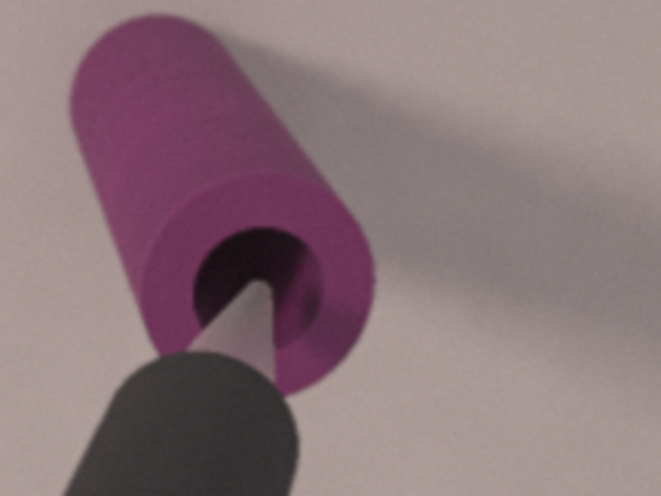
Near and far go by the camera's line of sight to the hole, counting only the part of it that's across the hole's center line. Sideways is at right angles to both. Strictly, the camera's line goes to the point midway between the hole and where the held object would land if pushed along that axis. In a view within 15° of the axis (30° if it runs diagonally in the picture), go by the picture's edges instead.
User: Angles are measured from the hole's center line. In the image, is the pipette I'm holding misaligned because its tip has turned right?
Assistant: Yes
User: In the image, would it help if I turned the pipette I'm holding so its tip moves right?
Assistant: No
